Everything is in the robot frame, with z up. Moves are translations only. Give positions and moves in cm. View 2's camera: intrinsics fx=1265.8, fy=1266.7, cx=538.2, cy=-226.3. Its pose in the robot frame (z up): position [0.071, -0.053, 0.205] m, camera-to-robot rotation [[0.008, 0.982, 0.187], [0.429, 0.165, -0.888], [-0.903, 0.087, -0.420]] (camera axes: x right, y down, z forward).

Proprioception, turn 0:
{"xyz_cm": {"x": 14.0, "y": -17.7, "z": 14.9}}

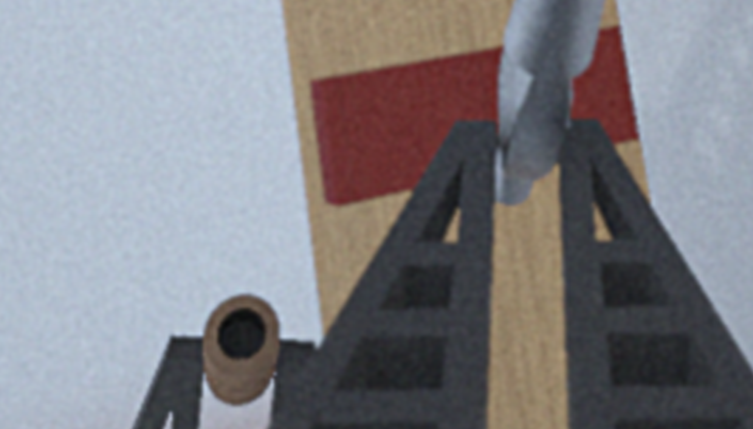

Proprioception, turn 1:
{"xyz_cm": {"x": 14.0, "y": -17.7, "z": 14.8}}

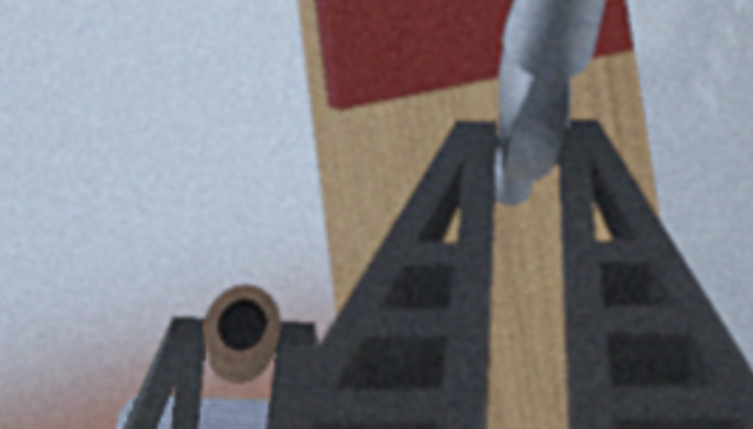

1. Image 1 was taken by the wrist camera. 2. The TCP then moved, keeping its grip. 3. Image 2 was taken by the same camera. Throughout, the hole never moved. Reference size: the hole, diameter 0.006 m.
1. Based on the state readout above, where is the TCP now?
{"x": 14.0, "y": -17.7, "z": 14.8}
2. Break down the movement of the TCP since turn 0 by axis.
{"x": 0.0, "y": 0.0, "z": -0.1}
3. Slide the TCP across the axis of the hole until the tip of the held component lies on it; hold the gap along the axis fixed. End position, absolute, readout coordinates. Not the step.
{"x": 14.6, "y": -17.7, "z": 18.0}
